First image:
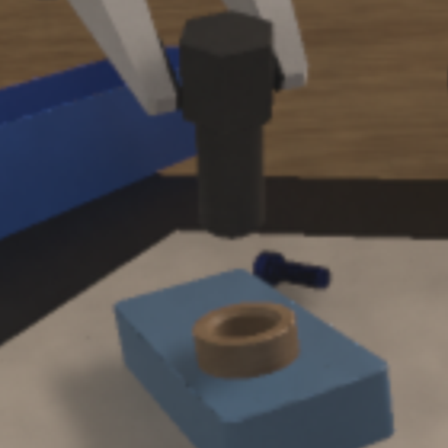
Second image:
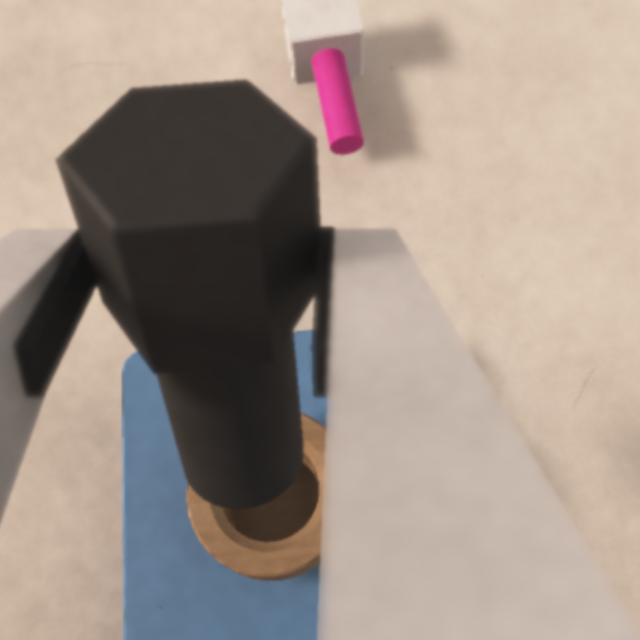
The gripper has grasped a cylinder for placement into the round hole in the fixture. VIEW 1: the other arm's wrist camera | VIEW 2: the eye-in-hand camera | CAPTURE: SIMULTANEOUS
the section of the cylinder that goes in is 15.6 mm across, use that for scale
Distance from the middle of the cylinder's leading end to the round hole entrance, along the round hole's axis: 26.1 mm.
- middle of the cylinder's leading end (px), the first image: (231, 222)
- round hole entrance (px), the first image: (243, 321)
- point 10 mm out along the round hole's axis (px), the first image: (238, 285)
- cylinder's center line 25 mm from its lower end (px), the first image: (229, 135)
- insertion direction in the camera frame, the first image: [0.11, 0.97, 0.22]
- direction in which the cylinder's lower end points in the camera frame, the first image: [-0.03, 0.85, 0.52]
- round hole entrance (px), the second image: (268, 488)
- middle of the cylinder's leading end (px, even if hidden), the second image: (244, 458)
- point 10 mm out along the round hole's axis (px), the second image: (262, 477)
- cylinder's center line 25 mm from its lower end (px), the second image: (222, 336)
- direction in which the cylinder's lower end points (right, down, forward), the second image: [0.01, 0.71, 0.70]
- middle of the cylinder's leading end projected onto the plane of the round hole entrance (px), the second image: (263, 490)
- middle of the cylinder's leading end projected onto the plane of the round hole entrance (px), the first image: (246, 320)
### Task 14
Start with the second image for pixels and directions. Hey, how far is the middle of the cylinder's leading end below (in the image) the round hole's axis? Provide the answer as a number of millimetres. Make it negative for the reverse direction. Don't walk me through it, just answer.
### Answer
0.3
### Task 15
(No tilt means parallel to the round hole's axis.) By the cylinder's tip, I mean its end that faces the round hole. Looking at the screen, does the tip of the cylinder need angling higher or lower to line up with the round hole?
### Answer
Higher
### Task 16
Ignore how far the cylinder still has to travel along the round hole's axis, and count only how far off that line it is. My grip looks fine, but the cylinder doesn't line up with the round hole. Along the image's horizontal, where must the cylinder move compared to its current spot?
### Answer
To the right of it.
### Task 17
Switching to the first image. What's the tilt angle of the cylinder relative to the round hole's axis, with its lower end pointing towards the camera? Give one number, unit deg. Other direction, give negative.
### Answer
-20
